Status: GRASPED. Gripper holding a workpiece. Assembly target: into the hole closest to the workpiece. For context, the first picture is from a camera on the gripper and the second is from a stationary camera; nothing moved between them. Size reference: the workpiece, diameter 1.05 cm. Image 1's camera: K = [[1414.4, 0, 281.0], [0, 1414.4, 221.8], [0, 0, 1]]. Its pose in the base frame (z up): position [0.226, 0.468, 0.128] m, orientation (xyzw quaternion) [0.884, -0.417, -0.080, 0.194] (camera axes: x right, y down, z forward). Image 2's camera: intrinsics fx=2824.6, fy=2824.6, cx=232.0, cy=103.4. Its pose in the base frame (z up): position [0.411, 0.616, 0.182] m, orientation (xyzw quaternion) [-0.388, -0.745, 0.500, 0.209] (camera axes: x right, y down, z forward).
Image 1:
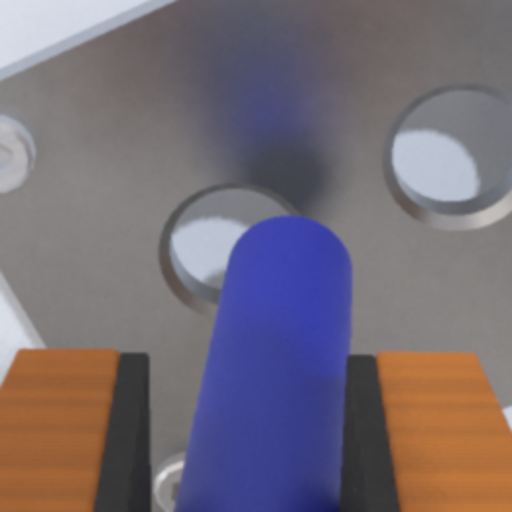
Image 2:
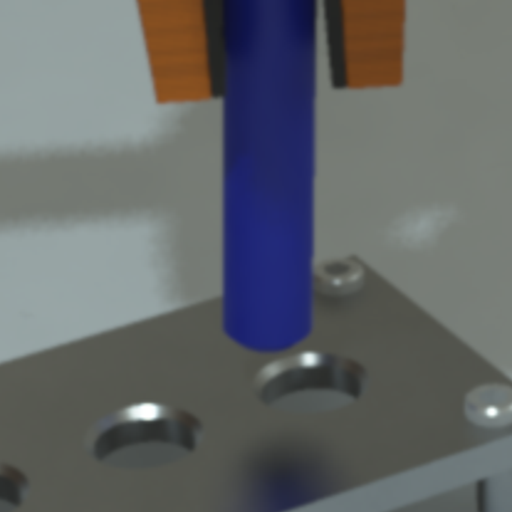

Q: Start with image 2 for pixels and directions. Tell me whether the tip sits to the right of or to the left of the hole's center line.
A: left
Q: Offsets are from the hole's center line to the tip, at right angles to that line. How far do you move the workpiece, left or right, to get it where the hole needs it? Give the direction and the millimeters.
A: 4.7 mm right
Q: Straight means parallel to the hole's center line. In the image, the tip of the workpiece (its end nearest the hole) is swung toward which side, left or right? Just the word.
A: left
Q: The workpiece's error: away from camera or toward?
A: Toward the camera.
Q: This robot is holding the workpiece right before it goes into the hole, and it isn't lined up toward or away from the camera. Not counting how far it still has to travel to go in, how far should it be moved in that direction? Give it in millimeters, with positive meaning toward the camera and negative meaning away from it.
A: -2.9 mm
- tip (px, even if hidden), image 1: (290, 265)
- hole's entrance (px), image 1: (235, 254)
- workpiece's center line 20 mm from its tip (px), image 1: (275, 387)
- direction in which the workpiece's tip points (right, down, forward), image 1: [0.06, -0.41, 0.91]
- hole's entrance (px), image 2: (311, 382)
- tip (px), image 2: (267, 336)
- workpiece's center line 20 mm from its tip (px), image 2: (268, 182)
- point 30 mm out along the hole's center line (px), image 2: (293, 154)
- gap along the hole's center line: 8.3 mm
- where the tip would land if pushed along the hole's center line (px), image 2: (272, 398)
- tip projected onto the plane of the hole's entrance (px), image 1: (288, 225)
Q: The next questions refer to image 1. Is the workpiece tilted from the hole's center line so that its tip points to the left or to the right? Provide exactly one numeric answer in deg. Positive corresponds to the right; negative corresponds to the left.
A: 5
